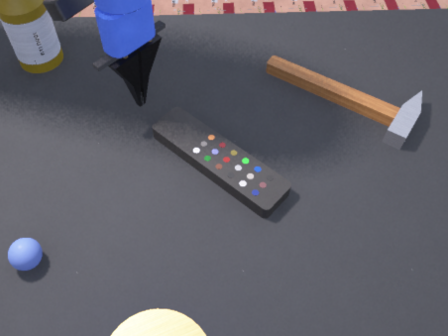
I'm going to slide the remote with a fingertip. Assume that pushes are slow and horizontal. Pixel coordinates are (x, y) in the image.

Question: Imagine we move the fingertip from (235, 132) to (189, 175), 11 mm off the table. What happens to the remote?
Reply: It slides, and turns counterclockwise by about 35° (seen from above).
